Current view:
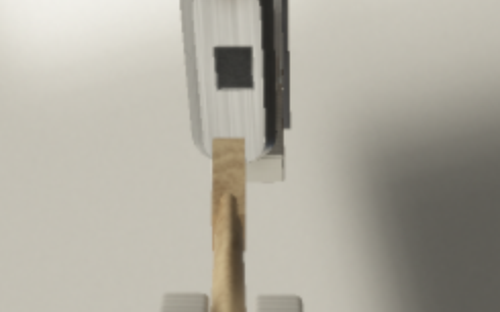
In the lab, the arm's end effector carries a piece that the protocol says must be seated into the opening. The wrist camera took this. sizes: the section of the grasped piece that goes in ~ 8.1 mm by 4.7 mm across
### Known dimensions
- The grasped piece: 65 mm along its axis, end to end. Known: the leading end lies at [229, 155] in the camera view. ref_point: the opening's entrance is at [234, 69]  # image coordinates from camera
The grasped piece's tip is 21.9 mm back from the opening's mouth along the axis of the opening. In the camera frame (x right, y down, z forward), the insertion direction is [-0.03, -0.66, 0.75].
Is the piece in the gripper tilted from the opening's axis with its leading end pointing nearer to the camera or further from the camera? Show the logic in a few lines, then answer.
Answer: Leading end at [229, 155]
20 mm back along its center line: [228, 261]
If it were straight, that would be at [227, 258]
The difference has a component of 3.3 px further from the camera
At about 4.8 px/mm, that's 3.3 / 4.8 = 0.7 mm
Its rear end leans asin(0.7 / 20) = 2° that way, so its leading end points nearer to the camera
=> Nearer
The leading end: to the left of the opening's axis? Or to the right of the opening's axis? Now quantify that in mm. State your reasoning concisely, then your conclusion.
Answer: Leading end at [229, 155], opening at [234, 69]
Gap along the axis ≈ 21.9 mm
Pushed straight in, it lands at [230, 61]
Its miss has a component of 3.5 px to the left
Scale that way ≈ 6.12 px/mm
Offset = 3.5 / 6.12 = 0.6 mm
=> Left, 0.6 mm
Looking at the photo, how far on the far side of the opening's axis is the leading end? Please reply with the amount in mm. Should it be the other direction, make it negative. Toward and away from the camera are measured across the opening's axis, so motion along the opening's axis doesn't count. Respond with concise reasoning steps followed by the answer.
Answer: Leading end at [229, 155], opening at [234, 69]
Gap along the axis ≈ 21.9 mm
Pushed straight in, it lands at [230, 61]
Its miss has a component of 7.6 px nearer to the camera
Scale that way ≈ 4.67 px/mm
Offset = 7.6 / 4.67 = 1.6 mm
=> -1.6
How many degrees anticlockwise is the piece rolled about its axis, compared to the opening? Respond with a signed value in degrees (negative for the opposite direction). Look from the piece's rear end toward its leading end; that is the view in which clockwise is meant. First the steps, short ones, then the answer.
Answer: Across its leading end, its midline runs from [214, 155] to [244, 155]
Matched to the opening, that would run from [214, 155] to [244, 154]
So it's rolled about 2° clockwise
=> -2
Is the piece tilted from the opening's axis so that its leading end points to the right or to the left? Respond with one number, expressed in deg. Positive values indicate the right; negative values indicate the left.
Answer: 0
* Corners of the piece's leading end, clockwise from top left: [213, 137], [244, 137], [244, 172], [214, 173]
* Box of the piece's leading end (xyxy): [213, 137, 244, 173]
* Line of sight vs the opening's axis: 40°
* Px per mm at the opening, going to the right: 6.1
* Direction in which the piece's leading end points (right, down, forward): [-0.04, -0.69, 0.72]
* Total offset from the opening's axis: 1.7 mm
